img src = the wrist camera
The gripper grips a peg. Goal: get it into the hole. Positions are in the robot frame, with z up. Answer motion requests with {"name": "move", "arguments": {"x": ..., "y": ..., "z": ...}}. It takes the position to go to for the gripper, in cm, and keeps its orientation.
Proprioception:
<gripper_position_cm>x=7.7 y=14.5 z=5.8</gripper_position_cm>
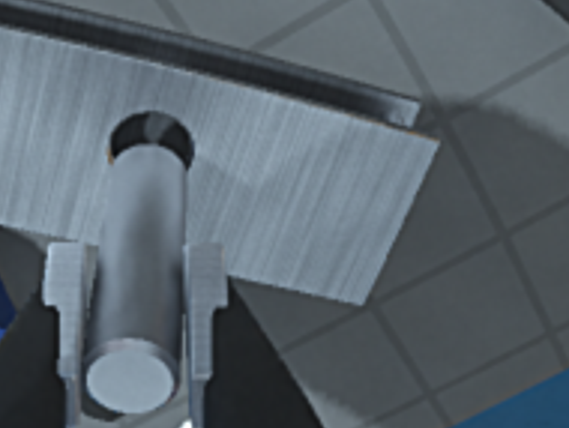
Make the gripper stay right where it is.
{"name": "move", "arguments": {"x": 7.7, "y": 14.5, "z": 5.8}}
